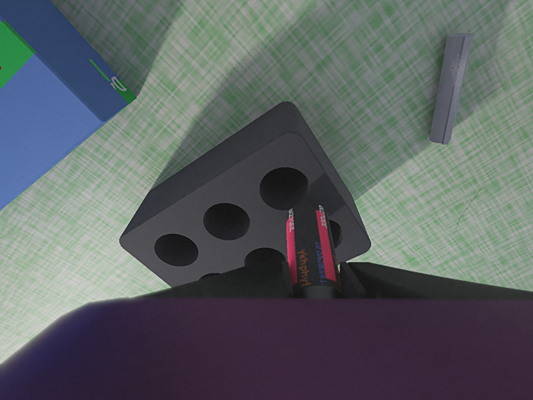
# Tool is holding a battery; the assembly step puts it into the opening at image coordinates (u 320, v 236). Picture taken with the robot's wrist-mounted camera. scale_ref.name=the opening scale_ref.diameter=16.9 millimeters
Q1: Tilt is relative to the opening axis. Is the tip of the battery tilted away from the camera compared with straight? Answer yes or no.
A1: no
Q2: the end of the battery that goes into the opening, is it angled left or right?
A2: right
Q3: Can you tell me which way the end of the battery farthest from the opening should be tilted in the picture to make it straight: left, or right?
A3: Right
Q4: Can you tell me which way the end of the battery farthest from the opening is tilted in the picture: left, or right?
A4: Left
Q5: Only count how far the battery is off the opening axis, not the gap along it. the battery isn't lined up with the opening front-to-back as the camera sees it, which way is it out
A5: forward, toward the camera
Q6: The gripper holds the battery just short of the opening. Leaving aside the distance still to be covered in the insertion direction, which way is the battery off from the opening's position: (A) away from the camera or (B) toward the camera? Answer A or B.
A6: B
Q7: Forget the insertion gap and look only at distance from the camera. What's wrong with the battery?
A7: Too close to the camera.
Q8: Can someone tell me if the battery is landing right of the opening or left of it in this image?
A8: It's landing left of it.
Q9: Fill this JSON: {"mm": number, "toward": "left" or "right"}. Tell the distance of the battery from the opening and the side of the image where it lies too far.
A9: {"mm": 3.4, "toward": "left"}
